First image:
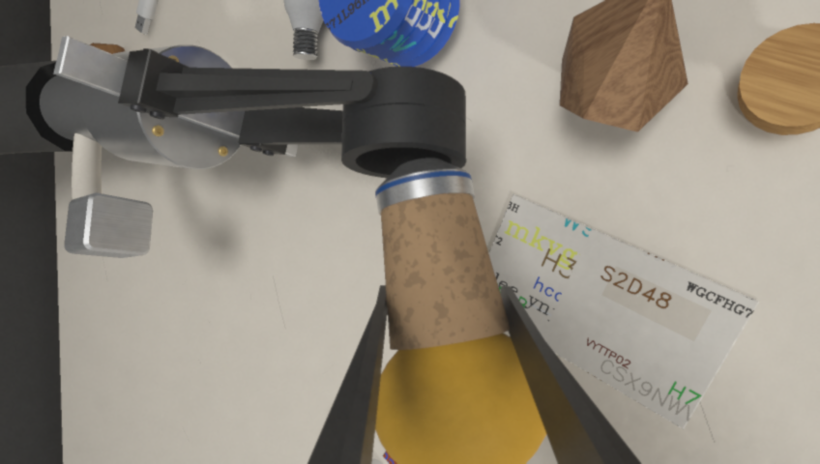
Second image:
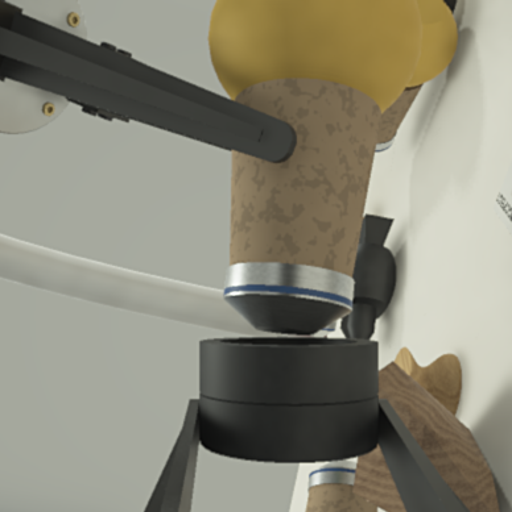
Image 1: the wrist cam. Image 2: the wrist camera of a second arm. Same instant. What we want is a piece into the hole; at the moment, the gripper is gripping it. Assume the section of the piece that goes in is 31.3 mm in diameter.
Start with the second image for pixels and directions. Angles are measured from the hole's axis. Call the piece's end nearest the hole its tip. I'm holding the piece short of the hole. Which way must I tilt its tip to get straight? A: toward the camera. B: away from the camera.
B
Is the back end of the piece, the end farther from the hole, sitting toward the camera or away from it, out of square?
Away from it
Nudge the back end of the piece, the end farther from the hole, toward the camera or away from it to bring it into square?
Toward the camera
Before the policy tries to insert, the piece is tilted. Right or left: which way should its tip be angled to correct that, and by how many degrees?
Right, 6 degrees
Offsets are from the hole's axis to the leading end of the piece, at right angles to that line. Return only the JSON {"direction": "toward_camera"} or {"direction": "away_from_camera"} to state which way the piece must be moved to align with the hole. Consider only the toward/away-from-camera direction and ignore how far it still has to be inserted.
{"direction": "toward_camera"}
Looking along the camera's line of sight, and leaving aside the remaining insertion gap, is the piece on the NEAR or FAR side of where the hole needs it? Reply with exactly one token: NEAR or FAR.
FAR
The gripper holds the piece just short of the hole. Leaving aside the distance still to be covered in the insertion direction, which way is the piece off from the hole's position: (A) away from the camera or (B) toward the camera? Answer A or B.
A
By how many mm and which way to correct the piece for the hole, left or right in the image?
0.9 mm right
